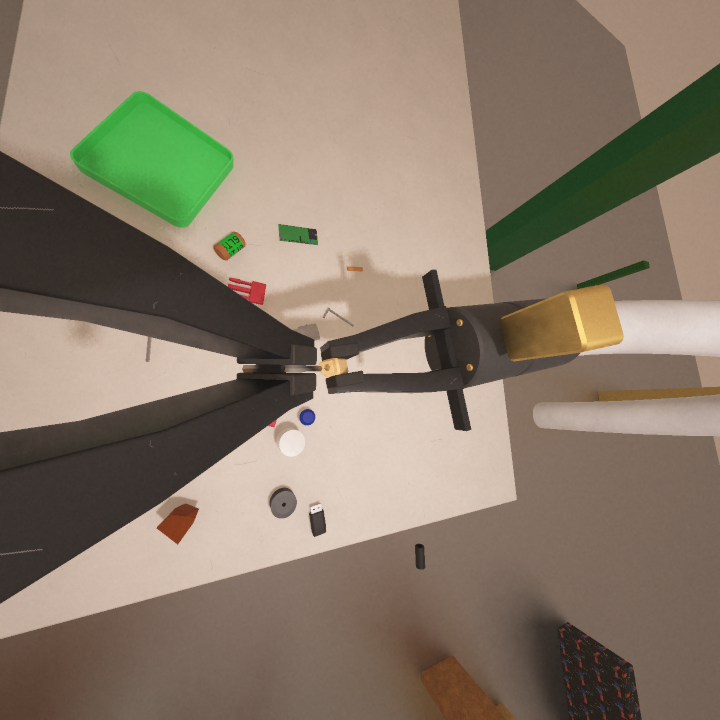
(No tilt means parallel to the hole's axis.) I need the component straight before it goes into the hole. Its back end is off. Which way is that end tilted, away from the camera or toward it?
Toward the camera.
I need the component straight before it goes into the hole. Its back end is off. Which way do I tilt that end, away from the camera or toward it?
Away from the camera.
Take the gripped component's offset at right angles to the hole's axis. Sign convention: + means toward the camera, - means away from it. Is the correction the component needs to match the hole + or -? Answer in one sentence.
The correction is +.
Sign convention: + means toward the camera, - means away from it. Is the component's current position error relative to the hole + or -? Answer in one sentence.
The error is -.
